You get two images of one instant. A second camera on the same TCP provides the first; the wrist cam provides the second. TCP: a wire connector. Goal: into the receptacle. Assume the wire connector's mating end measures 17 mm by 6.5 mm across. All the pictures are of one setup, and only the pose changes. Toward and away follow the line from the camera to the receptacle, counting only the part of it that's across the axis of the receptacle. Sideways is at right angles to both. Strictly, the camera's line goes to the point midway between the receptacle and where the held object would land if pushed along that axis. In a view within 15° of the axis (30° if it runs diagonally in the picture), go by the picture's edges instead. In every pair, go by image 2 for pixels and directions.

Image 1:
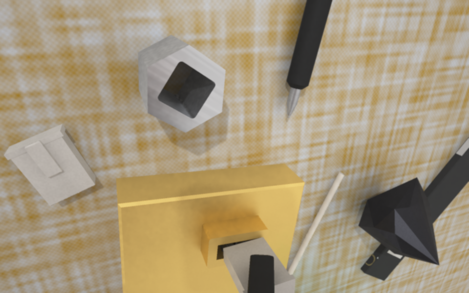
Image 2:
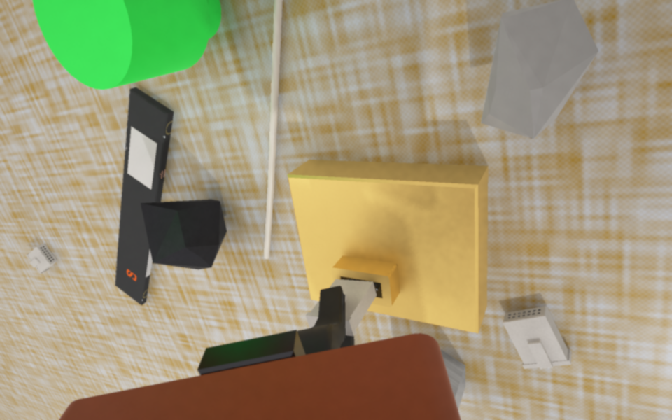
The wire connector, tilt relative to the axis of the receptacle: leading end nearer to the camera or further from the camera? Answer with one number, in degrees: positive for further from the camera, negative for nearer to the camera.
-2
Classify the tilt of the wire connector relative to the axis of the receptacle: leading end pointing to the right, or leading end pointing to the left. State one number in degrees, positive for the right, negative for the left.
-1
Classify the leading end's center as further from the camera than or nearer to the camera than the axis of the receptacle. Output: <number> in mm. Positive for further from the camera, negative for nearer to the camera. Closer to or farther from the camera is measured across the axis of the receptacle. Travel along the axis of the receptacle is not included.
+1
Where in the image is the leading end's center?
(356, 286)
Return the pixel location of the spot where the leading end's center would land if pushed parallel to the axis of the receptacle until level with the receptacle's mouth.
(356, 286)

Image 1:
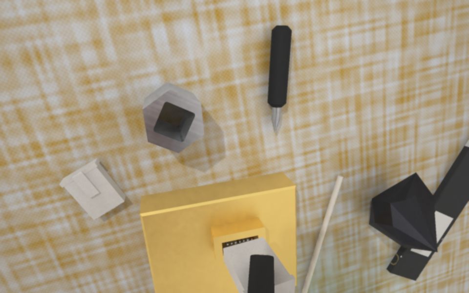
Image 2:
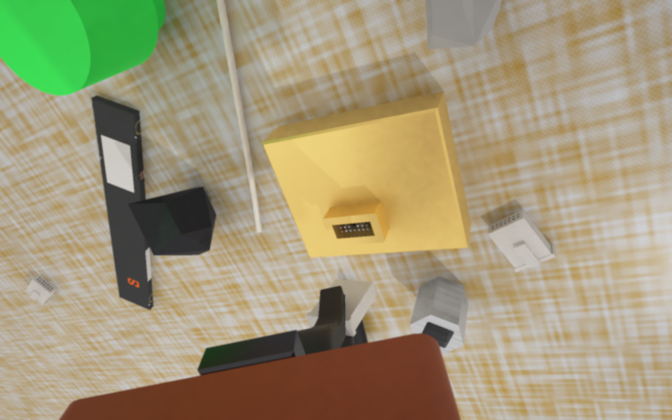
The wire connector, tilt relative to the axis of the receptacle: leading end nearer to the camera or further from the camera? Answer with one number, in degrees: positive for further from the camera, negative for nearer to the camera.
0
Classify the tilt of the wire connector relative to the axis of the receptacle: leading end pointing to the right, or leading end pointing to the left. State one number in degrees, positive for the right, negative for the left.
+9
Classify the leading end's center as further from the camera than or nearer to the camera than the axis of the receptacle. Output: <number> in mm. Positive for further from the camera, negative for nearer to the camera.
+9
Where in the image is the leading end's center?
(356, 286)
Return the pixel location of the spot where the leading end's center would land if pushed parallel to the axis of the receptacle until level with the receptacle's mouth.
(369, 255)

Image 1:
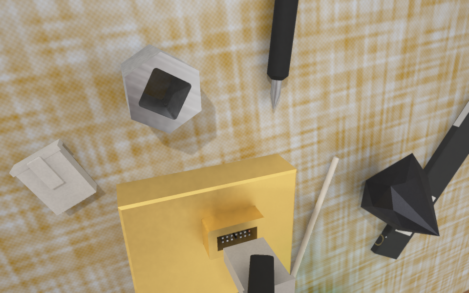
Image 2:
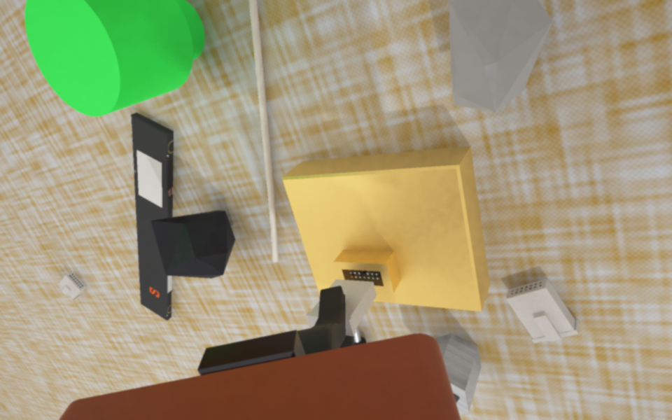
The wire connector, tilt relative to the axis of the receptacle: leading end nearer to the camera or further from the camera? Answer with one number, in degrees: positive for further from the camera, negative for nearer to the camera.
0
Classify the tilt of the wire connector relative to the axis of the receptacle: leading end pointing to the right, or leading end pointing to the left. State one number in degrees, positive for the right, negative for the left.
0
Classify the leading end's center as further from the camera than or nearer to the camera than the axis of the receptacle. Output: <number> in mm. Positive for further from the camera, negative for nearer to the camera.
0
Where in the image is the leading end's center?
(356, 286)
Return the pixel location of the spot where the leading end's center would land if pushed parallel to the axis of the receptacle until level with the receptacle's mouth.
(362, 277)

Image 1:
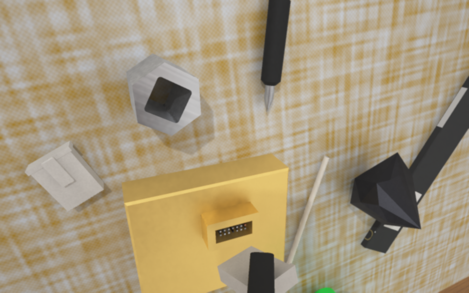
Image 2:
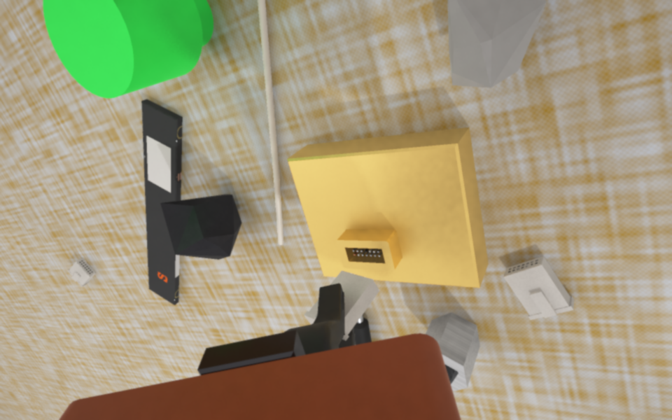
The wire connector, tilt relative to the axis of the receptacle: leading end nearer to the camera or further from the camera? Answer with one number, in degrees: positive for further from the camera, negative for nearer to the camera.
-22
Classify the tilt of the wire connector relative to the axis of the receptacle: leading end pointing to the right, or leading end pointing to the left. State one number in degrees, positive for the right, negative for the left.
+1
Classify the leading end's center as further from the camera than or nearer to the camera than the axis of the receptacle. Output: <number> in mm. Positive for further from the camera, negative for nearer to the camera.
-4
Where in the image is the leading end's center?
(360, 279)
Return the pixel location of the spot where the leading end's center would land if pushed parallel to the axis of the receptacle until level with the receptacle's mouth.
(377, 255)

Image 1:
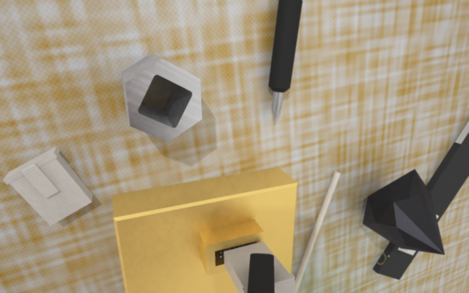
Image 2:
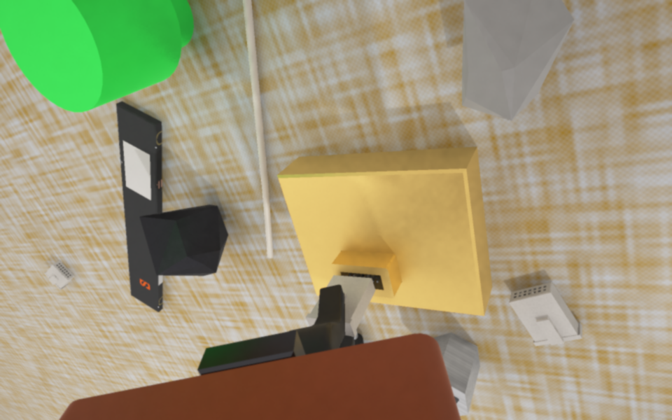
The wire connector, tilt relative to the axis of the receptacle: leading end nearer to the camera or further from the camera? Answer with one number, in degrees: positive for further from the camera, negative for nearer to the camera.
-3
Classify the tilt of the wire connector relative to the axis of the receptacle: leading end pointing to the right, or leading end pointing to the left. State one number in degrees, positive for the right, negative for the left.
-3
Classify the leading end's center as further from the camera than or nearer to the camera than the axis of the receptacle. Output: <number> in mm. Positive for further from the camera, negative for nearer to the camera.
+2
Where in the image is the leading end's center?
(354, 282)
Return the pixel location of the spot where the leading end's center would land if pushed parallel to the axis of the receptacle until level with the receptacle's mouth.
(355, 280)

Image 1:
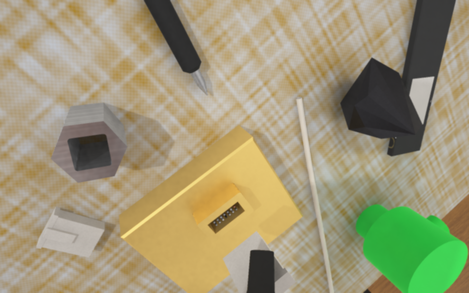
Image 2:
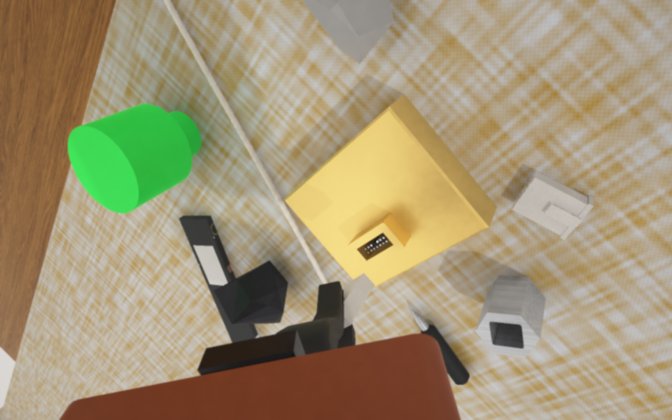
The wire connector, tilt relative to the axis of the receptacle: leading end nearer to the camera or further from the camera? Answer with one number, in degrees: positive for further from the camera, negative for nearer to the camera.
0
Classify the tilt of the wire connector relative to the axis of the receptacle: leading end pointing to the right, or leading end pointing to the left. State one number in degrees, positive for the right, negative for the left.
0
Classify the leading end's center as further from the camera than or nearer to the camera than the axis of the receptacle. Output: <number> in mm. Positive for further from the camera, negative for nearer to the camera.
+1
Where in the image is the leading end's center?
(356, 286)
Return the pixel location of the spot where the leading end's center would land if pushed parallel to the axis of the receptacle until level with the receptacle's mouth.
(379, 252)
